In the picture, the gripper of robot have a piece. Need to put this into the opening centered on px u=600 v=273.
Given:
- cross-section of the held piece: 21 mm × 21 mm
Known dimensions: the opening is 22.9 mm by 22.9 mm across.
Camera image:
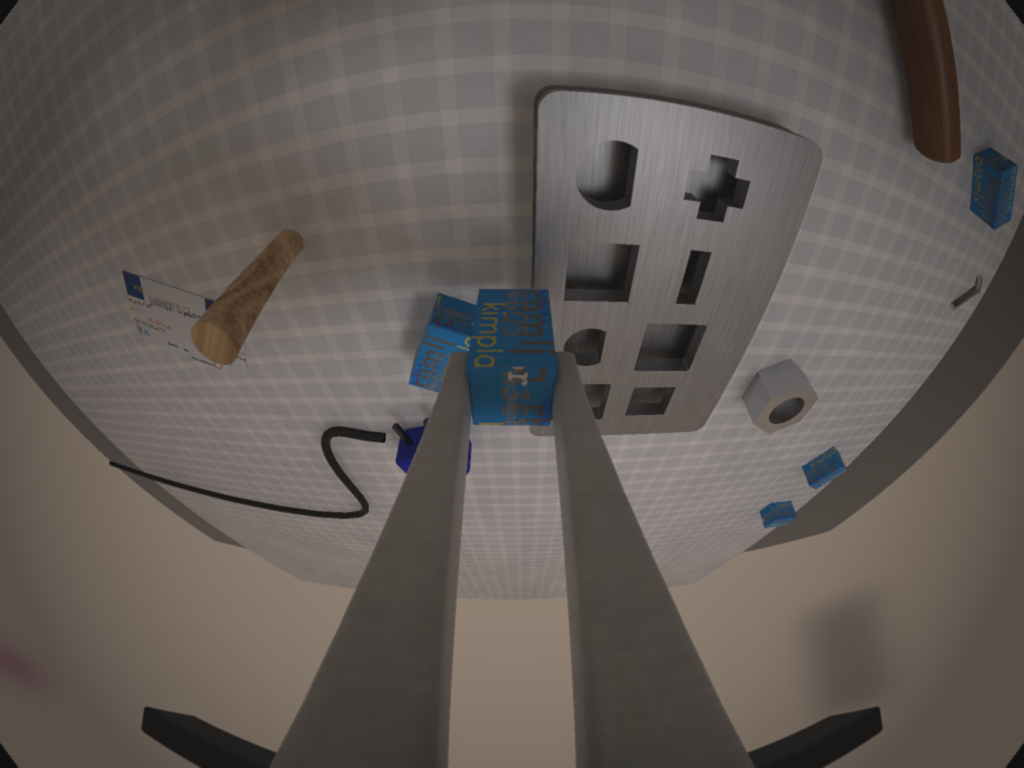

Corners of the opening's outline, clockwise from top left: (568, 241), (640, 245), (628, 302), (563, 301)
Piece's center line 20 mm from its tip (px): (512, 356)
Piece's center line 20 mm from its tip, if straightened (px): (513, 360)
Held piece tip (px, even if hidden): (513, 316)
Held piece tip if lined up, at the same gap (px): (606, 290)
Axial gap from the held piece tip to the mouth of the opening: 10.0 mm

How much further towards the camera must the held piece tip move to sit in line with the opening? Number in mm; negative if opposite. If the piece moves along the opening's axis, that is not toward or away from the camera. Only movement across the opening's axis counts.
+4.6

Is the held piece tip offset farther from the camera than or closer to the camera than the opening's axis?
Farther

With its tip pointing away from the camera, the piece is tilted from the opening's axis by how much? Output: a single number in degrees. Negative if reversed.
+4

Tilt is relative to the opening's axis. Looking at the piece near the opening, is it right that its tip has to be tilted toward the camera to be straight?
Yes

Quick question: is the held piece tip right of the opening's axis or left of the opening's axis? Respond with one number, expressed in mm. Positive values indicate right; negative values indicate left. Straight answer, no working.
-30.1

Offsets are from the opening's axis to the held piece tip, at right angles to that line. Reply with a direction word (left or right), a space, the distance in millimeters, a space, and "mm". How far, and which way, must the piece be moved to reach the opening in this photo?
right 30.1 mm
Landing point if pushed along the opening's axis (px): (513, 298)
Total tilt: 4°
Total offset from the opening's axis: 30.5 mm
